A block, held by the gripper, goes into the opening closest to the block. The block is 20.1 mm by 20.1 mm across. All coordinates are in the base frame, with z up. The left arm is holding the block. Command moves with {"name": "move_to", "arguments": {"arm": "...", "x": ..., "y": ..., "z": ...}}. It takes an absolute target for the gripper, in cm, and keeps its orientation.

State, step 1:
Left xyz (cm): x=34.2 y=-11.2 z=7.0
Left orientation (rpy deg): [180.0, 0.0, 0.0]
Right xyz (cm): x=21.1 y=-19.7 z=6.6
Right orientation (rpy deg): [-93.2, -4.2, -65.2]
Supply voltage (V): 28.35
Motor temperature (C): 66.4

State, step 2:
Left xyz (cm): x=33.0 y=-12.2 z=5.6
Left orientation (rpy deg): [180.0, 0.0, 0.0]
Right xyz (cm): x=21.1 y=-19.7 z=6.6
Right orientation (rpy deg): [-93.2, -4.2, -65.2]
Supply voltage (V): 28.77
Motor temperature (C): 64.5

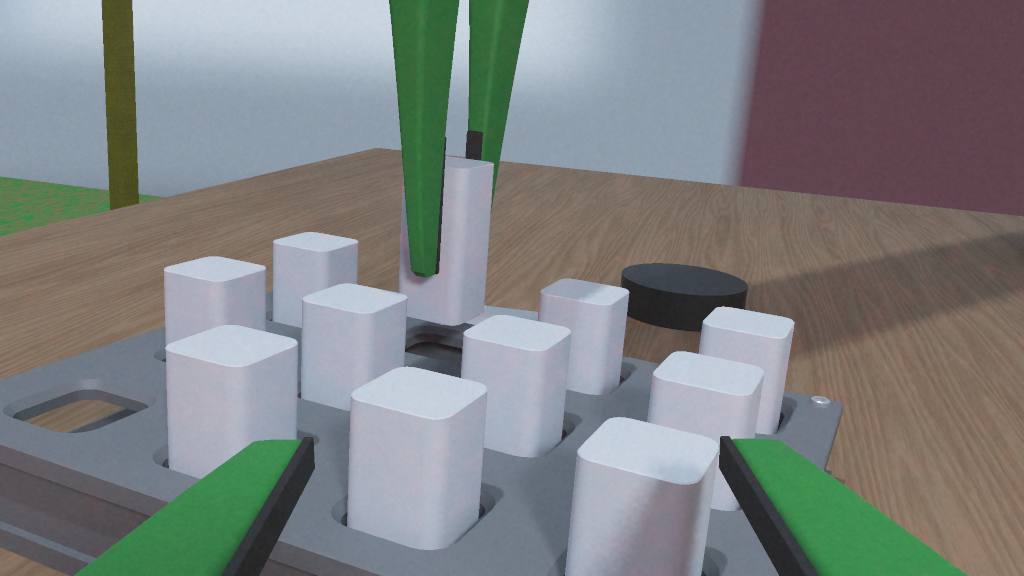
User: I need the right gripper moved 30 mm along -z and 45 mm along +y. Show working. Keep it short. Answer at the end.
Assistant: Now at x=21.1 y=-19.7 z=6.6
Move by x=0.0 y=4.5 z=-3.0
x: 21.1 + 0.0 = 21.1
y: -19.7 + 4.5 = -15.2
z: 6.6 - 3.0 = 3.6
=> {"name": "move_to", "arguments": {"arm": "right", "x": 21.1, "y": -15.2, "z": 3.6}}
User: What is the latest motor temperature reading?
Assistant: 64.5 C
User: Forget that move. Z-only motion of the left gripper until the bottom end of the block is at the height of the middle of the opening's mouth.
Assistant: {"name": "move_to", "arguments": {"arm": "left", "x": 33.0, "y": -12.2, "z": 4.7}}
